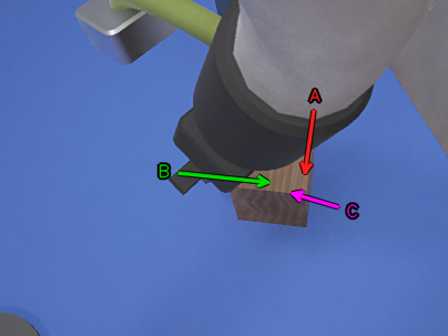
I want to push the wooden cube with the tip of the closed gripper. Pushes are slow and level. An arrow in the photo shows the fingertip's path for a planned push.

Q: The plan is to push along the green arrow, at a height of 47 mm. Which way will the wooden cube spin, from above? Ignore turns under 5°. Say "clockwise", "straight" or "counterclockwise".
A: counterclockwise
